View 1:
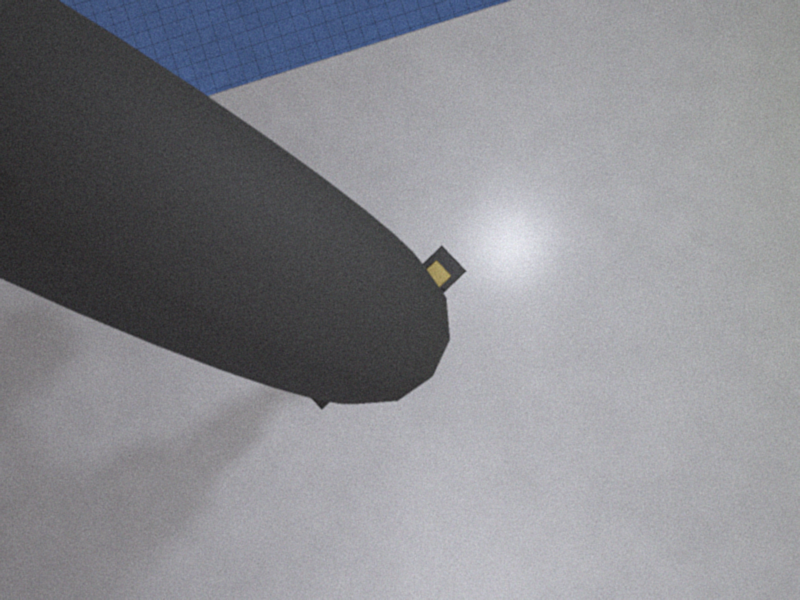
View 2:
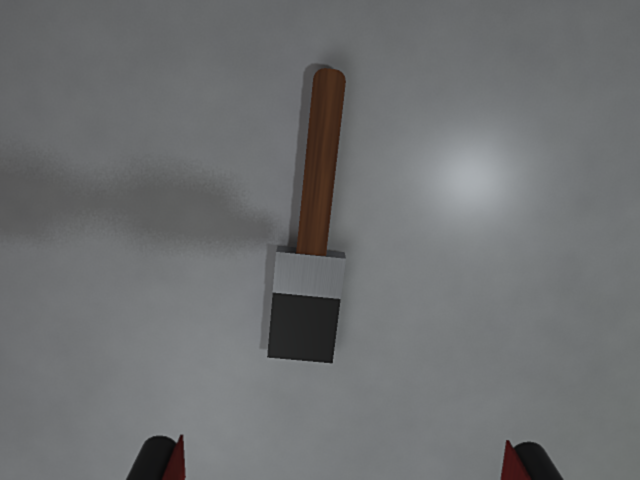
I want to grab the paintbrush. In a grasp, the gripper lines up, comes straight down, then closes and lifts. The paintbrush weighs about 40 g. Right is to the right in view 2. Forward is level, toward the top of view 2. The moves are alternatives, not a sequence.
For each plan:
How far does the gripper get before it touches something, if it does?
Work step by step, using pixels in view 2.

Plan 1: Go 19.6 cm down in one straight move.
Path of the gripper's tip: (344, 458) to (328, 252)
Height above the table: 18.1 cm to -1.5 cm
After 18.3 cm, a finger hits the table at (401, 271).
Answer: About 18.3 cm

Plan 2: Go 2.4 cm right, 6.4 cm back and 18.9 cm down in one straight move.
Path of the gripper's tip: (344, 458) to (364, 345)
Height above the table: 18.1 cm to -0.8 cm
After 18.0 cm, a finger hits the paintbrush at (292, 339).
Answer: About 18.0 cm
